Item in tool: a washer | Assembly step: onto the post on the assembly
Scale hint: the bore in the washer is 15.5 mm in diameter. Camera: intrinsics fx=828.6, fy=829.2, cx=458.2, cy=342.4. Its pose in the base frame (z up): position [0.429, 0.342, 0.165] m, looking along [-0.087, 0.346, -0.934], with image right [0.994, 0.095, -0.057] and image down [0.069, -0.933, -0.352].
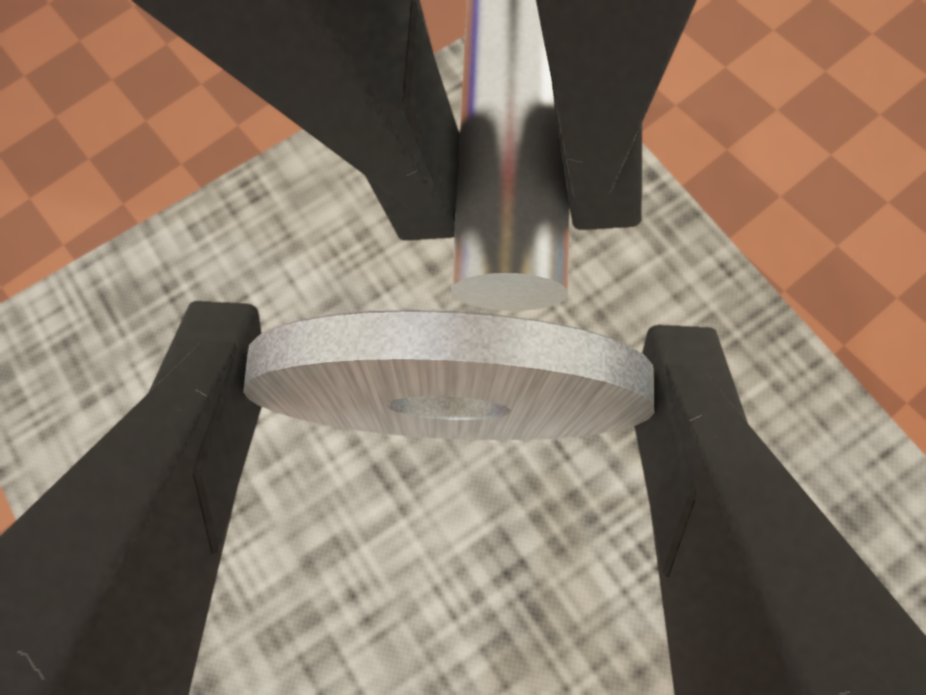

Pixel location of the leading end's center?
(450, 369)

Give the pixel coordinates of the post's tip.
(509, 293)

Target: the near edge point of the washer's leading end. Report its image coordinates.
(445, 309)

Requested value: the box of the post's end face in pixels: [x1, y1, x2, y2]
[452, 273, 568, 310]

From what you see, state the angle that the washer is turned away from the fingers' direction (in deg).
35°

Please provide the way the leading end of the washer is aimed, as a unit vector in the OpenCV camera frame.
[0.05, -0.96, 0.26]

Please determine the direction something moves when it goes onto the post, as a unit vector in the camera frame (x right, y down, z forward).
[0.05, -0.96, 0.26]

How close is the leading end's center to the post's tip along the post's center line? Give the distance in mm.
9.9 mm

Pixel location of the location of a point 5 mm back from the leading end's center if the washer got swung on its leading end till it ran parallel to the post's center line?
(448, 408)

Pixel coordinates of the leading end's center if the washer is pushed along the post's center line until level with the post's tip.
(454, 294)

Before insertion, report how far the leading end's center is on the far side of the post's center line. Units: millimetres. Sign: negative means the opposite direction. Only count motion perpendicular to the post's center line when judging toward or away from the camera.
1.6

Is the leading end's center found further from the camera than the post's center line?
yes

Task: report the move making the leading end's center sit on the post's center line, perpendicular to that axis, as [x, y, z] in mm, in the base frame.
[7.1, 0.2, 1.2]

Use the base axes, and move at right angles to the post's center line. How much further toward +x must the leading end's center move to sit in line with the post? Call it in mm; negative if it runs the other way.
7.1

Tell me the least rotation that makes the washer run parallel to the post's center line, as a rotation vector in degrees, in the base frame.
[0, 0, 0]

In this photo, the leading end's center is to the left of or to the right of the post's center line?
left

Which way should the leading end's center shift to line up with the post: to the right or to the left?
right

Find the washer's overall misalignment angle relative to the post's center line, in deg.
0°

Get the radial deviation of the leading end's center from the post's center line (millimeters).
7.2 mm
